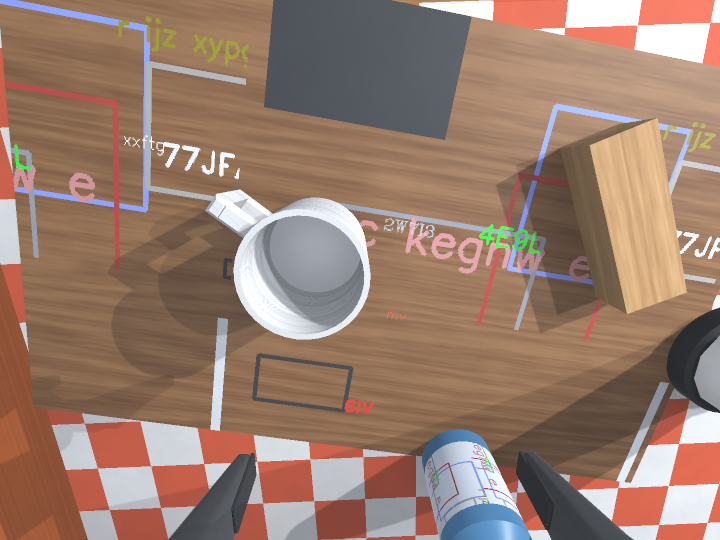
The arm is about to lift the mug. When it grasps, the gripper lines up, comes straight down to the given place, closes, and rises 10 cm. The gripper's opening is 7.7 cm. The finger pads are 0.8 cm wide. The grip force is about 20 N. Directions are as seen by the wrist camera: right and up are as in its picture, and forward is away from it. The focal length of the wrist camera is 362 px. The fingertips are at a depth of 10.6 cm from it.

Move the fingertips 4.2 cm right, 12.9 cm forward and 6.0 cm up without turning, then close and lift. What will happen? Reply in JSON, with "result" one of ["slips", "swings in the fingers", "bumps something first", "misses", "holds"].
{"result": "bumps something first"}

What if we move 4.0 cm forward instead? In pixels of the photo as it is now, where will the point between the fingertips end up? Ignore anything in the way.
(379, 410)

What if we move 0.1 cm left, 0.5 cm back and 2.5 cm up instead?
(384, 381)
